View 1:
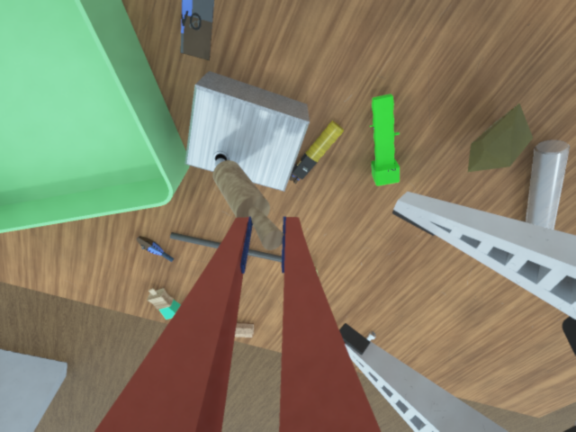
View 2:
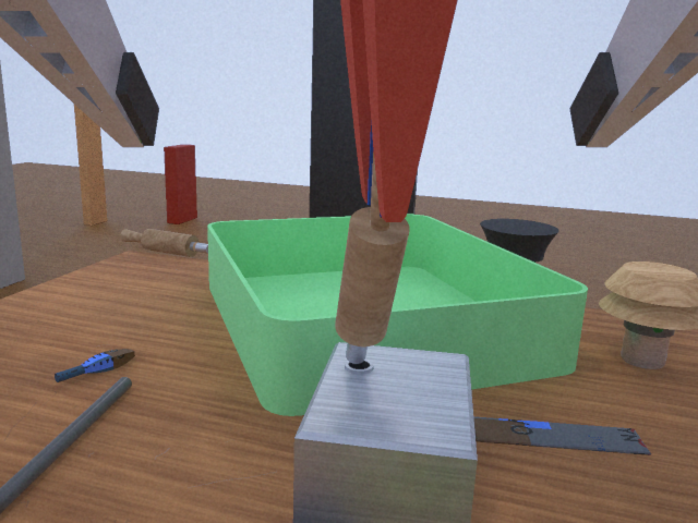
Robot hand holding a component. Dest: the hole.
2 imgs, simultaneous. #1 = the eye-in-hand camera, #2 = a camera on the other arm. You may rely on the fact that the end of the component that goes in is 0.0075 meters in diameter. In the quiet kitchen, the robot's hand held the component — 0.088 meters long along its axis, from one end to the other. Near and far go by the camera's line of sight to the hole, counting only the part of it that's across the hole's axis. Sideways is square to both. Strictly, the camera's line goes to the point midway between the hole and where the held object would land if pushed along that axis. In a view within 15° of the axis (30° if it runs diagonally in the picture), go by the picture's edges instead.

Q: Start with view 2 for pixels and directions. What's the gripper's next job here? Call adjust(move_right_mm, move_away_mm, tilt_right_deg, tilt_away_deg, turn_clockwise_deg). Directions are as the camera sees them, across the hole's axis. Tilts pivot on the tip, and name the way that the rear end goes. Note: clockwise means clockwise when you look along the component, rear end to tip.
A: adjust(1.5, 0.2, -5, 26, 0)
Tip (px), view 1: [220, 163]
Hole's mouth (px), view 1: [220, 159]
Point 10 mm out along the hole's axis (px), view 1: [218, 166]
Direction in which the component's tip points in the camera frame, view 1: [-0.45, -0.53, 0.72]
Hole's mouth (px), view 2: [359, 364]
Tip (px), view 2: [355, 356]
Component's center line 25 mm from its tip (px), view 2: [364, 309]
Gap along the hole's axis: 3.4 mm
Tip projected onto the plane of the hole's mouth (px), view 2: [355, 364]
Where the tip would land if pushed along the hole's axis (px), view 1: [221, 161]

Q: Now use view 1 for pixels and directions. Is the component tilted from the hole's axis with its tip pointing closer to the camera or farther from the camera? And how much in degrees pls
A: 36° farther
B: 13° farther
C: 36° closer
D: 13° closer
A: B

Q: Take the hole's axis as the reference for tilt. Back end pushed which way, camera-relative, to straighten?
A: Away from the camera.

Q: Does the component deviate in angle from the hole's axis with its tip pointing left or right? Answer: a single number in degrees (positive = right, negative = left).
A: -23

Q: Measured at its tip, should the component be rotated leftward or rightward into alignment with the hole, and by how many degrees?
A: Rightward, 23°
